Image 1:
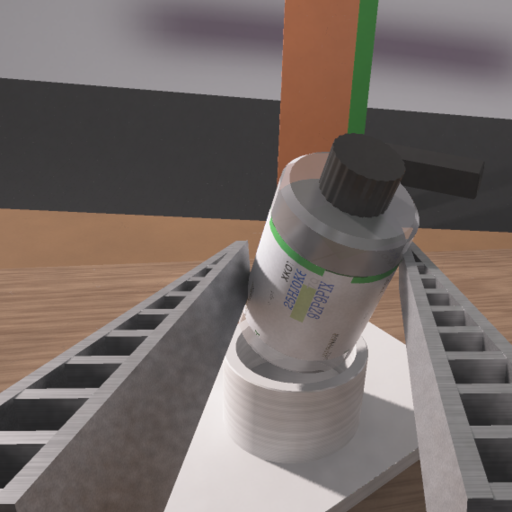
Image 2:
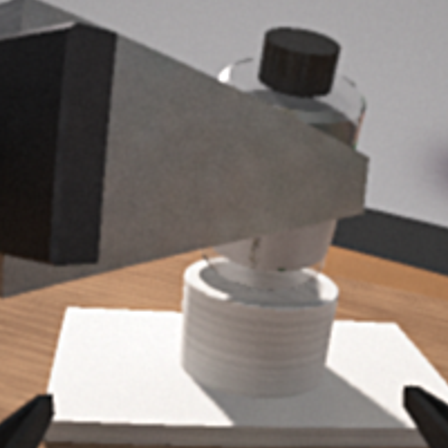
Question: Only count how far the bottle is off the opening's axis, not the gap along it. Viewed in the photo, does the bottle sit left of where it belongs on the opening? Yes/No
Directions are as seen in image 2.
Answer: Yes

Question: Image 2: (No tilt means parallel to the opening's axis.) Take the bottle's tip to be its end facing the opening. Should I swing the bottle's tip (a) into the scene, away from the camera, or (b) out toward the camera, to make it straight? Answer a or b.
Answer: b

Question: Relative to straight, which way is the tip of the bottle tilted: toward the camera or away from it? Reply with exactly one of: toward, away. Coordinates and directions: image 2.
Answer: away

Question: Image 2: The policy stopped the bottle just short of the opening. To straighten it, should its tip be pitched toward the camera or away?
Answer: Its tip should be pitched toward the camera.

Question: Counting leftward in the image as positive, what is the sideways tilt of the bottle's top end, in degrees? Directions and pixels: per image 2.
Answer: -3°

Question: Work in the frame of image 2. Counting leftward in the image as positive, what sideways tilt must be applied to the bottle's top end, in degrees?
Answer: 3°

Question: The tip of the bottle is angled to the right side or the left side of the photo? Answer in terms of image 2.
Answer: It is angled to the left side.

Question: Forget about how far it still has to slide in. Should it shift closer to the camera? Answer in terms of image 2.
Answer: No

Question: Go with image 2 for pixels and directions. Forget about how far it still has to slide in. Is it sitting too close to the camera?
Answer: Yes

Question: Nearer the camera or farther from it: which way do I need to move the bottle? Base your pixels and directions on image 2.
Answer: Farther from it.
